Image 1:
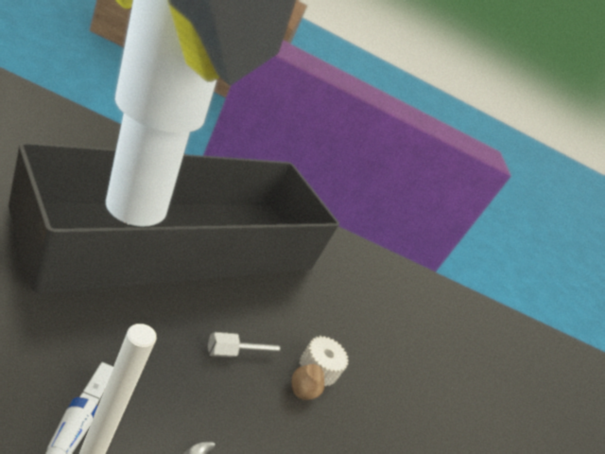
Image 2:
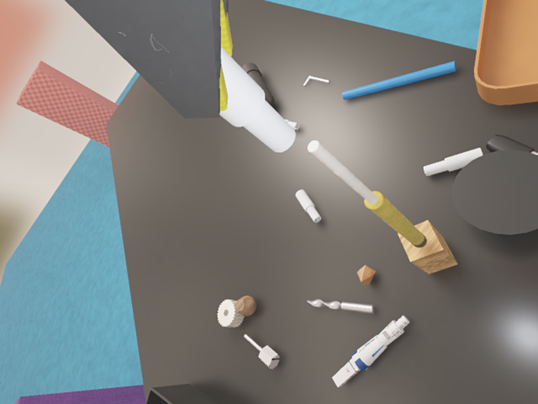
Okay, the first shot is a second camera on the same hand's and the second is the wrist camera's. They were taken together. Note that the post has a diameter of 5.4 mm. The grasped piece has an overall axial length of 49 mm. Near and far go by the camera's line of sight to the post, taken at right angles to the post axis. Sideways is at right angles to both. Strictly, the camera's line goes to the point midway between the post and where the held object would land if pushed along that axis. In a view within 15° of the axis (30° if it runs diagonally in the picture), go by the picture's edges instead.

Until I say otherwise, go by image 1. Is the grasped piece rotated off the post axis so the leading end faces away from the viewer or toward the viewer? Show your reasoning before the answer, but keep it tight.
Leading end at (136, 207)
30 mm back along its center line: (176, 45)
If it were straight, that would be at (191, 49)
The difference has a component of 2.1 px toward the viewer
At about 2.48 px/mm, that's 2.1 / 2.48 = 0.8 mm
Its back end leans asin(0.8 / 30) = 2° that way, so its leading end points away from the viewer
=> Away
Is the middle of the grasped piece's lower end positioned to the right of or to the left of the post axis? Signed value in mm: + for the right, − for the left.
-8.9
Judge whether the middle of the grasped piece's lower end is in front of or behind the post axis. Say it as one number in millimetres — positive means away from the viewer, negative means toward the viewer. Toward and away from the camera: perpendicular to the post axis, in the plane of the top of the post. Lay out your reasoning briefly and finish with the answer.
Image 1: leading end at (136, 207), post at (142, 334)
Image 2: leading end at (283, 139), post at (312, 145)
Let g be the gap along the axis, d the offset away from image 1's camera, and s the offset to the right in image 1
s ≈ -8.9 mm
In image 1 it looks 19.4 mm out along the axis: 0.66 g + 0.75 d + 0.05 s = 19.4
In image 2 it looks 5.0 mm across the axis (down is positive): 0.99 d + 0.16 s = 5.0
Solving: g = 22.7 mm, d = 6.5 mm
=> 6.5
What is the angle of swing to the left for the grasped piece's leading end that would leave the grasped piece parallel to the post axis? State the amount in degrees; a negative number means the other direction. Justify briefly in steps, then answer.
Leading end at (136, 207)
30 mm back along its center line: (176, 45)
If it were straight, that would be at (191, 49)
The difference has a component of 15.0 px to the left
At about 7.36 px/mm, that's 15.0 / 7.36 = 2.0 mm
Its back end leans asin(2.0 / 30) = 4° that way, so its leading end points to the right
=> 4
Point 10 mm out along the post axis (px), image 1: (157, 298)
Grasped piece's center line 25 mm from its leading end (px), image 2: (234, 95)
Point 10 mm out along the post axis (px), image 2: (299, 133)
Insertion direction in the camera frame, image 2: [0.62, 0.37, 0.69]
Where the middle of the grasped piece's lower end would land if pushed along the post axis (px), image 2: (317, 167)
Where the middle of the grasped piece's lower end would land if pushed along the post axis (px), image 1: (106, 295)
